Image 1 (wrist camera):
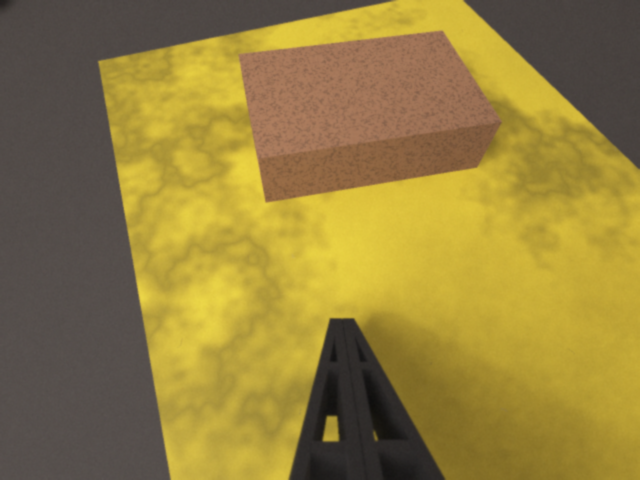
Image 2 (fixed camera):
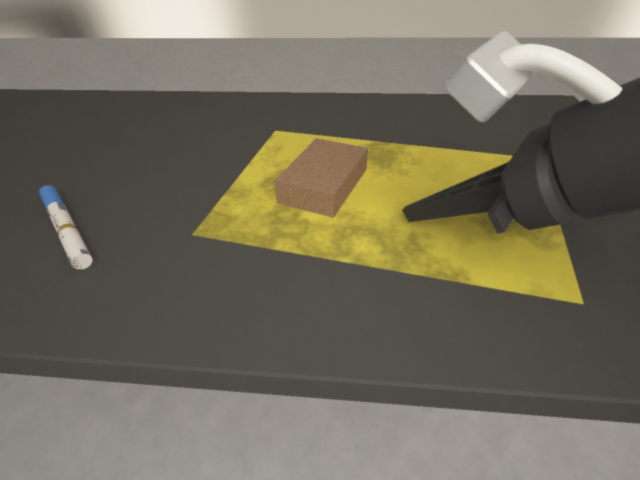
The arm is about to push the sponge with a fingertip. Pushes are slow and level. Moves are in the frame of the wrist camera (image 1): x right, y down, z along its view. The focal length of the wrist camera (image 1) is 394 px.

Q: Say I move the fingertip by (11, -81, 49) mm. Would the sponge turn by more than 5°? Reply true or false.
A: false

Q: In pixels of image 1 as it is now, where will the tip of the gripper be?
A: (360, 129)

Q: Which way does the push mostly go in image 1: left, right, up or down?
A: up
